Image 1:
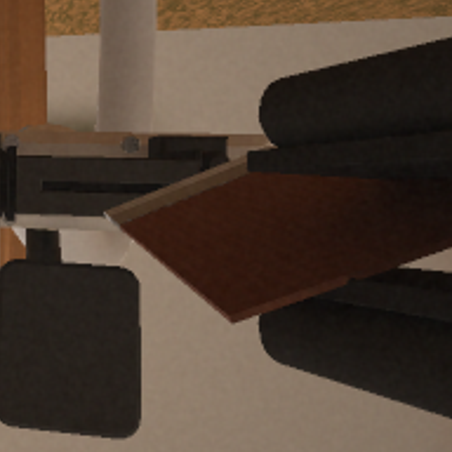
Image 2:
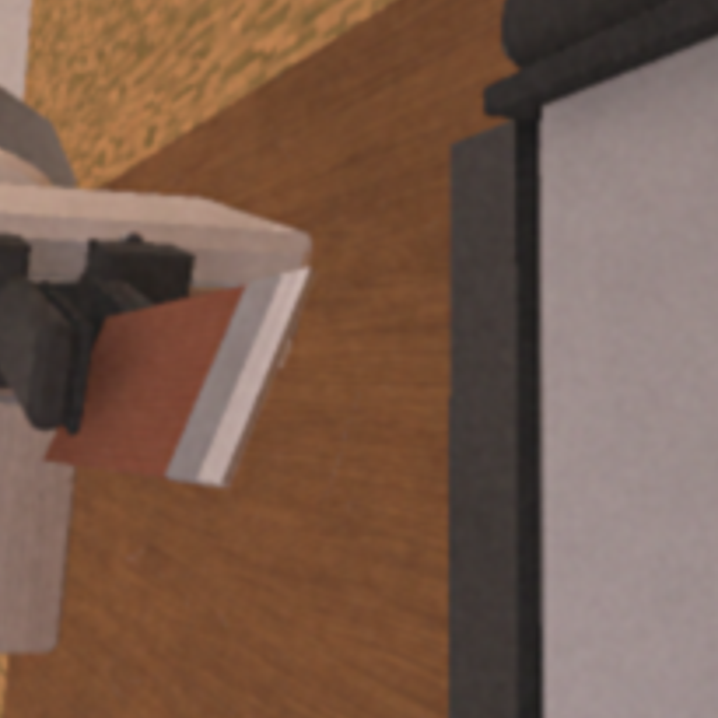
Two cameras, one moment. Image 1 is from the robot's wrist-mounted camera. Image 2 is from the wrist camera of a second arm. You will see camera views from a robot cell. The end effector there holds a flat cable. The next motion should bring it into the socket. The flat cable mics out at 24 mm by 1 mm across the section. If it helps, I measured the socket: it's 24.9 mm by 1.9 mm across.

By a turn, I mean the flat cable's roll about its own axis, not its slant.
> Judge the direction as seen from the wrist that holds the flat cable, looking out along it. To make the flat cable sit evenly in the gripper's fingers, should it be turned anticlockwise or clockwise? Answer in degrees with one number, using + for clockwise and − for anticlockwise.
25.2
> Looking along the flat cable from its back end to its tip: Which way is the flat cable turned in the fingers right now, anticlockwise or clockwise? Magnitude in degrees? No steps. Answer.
anticlockwise, 25.2°
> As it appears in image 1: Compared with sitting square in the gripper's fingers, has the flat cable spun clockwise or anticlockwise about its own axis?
anticlockwise
